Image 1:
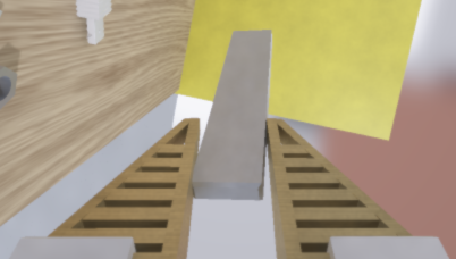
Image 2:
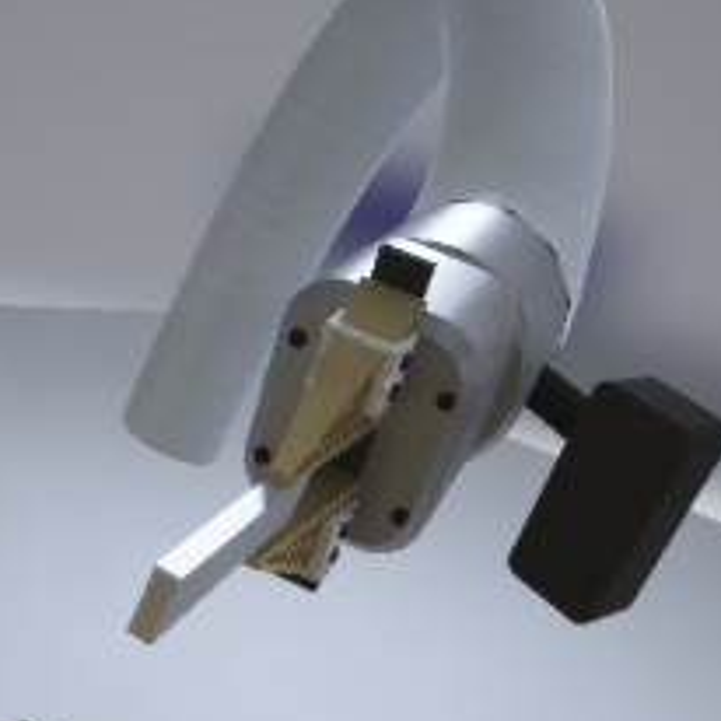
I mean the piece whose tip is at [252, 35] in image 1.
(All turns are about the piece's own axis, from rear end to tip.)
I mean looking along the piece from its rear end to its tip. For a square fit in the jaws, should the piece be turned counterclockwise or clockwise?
Clockwise
